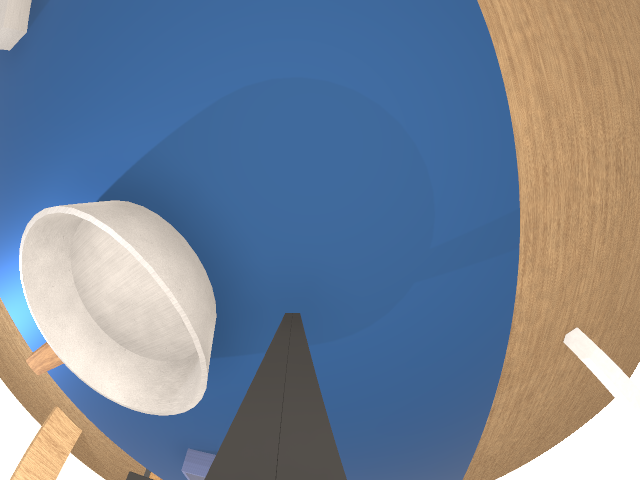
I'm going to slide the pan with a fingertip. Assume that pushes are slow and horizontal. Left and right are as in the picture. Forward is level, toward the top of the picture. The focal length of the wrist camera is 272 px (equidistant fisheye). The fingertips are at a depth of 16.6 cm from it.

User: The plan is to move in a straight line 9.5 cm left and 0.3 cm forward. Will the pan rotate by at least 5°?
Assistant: No

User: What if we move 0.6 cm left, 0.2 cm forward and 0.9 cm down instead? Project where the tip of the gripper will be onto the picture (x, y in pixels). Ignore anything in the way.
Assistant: (284, 308)
